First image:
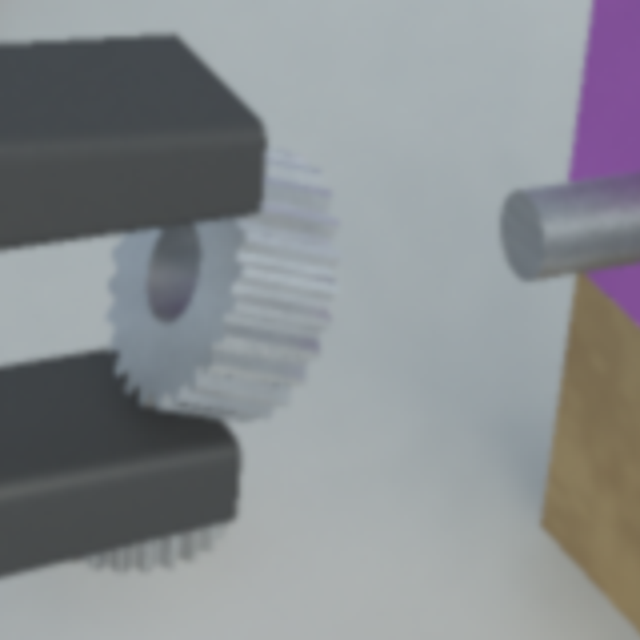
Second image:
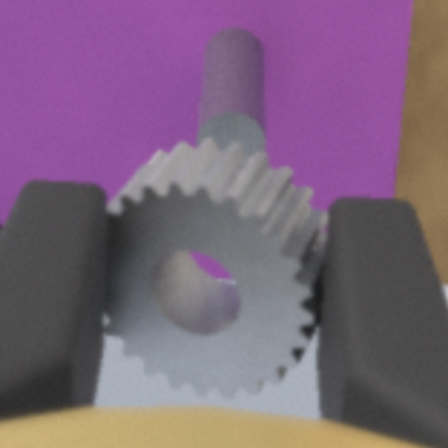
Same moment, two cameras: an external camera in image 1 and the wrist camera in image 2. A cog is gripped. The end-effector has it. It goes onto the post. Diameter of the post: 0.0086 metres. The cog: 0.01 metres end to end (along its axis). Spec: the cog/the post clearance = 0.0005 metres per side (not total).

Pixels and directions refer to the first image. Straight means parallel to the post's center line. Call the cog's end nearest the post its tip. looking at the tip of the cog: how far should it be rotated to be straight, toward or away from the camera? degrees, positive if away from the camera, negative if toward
-8°
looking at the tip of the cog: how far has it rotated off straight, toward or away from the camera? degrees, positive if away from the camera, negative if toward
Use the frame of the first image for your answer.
+8°
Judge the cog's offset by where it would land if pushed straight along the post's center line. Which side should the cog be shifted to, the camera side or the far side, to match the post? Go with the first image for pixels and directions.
The far side, 1.8 mm.
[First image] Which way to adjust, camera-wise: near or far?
Far.
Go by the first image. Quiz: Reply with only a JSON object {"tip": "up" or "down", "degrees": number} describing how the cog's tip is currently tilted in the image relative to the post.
{"tip": "down", "degrees": 17}
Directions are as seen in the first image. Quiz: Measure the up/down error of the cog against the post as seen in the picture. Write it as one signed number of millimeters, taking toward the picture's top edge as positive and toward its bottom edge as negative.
-1.1 mm
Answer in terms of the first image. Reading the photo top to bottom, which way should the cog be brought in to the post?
Toward the top
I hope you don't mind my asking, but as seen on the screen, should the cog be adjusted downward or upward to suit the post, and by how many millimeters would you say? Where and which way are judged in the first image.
Upward, 1.1 mm
